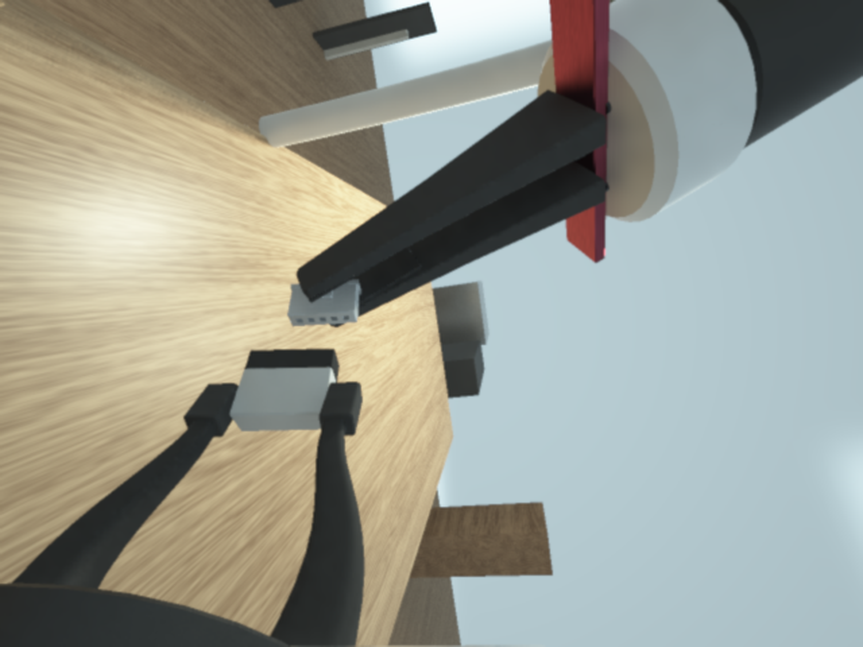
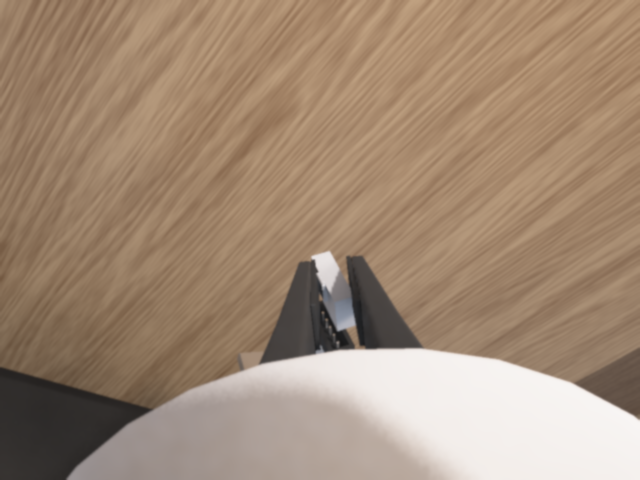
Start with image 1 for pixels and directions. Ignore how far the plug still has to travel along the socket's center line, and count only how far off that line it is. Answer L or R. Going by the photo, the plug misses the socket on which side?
R
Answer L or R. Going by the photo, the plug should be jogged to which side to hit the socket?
L
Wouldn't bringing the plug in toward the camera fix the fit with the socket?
No
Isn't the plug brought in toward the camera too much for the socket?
Yes
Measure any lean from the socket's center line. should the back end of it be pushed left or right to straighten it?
right
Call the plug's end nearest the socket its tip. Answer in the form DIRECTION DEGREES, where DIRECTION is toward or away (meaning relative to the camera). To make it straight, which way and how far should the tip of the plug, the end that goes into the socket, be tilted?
toward 2.2
